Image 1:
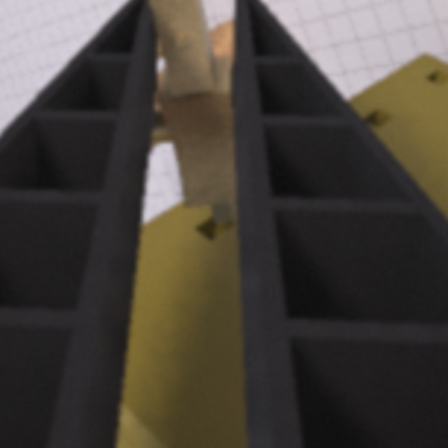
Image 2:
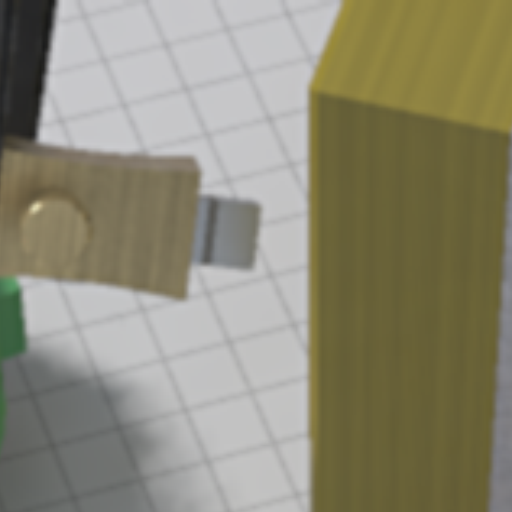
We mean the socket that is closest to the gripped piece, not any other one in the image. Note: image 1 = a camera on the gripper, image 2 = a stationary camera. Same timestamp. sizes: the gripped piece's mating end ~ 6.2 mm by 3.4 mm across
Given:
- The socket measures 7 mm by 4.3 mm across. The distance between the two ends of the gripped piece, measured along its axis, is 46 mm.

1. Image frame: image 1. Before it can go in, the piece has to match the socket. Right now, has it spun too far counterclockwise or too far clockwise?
counterclockwise

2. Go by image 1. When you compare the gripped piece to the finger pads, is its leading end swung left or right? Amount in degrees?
Right, 12 degrees

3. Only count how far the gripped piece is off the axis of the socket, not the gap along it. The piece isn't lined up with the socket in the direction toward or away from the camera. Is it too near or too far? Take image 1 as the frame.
Too near

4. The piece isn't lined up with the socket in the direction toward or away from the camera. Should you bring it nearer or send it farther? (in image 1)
Farther

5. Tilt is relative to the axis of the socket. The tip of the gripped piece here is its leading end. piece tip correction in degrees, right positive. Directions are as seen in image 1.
-18

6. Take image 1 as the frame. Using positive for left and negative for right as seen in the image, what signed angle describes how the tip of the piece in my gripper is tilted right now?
-18°
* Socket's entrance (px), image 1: (214, 226)
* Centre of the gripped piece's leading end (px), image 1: (224, 211)
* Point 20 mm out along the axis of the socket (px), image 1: (227, 139)
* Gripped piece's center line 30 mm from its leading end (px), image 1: (191, 62)
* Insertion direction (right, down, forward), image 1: [-0.08, 0.88, 0.48]
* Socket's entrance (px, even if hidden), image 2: (334, 319)
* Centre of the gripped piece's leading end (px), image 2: (256, 236)
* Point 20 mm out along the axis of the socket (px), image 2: (131, 273)
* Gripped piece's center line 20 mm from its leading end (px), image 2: (44, 210)
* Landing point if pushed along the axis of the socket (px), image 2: (347, 256)
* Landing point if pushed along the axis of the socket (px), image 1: (218, 249)

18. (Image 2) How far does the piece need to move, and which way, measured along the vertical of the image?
6.0 mm toward the bottom

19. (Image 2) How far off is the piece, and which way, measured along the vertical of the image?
6.0 mm toward the top

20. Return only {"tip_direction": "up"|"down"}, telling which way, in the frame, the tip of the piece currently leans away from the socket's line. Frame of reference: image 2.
{"tip_direction": "up"}

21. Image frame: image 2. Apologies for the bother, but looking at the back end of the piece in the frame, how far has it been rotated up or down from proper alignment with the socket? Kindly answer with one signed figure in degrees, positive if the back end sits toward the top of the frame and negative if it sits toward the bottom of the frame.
-6°
